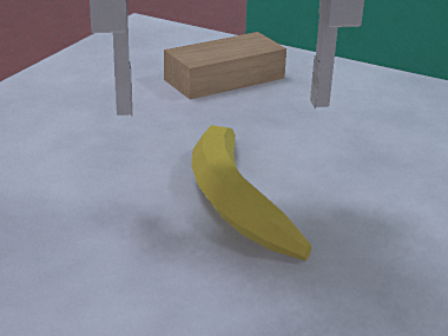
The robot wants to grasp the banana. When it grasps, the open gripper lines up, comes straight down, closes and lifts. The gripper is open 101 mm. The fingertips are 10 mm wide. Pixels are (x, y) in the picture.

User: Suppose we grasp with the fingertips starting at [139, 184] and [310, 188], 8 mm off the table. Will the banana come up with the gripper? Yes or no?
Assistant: Yes
